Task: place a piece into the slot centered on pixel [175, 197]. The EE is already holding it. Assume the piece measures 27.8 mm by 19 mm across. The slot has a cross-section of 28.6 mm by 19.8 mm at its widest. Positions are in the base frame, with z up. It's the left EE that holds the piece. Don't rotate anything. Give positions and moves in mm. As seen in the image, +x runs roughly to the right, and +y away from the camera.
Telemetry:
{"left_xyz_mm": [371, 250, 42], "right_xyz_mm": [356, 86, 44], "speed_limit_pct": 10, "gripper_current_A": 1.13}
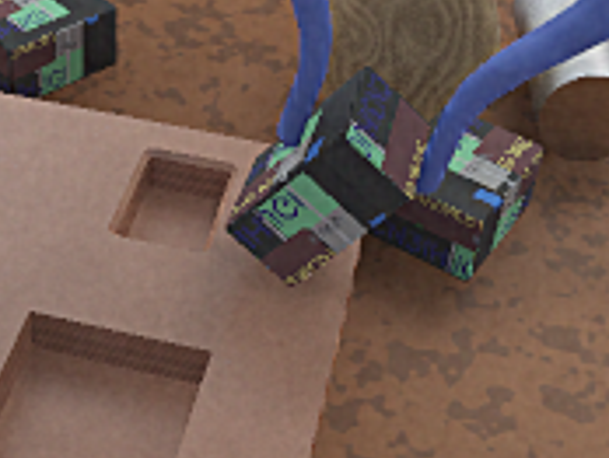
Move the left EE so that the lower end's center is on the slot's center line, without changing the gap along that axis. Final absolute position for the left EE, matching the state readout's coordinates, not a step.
[349, 264, 42]
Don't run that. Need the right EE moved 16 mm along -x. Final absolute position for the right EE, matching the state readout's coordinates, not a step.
[340, 86, 44]
